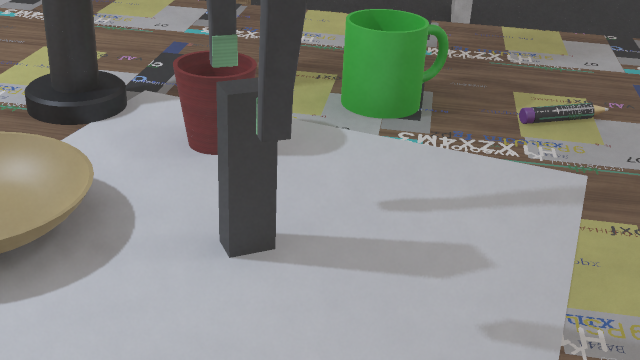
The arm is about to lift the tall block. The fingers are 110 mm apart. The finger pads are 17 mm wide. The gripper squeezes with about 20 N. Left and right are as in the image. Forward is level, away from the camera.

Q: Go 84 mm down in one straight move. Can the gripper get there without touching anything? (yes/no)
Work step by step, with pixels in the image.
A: Path of the gripper's tip: (246, 96) to (246, 215)
Height above the table: 107 mm to 23 mm
Nothing is in the way.
Answer: yes
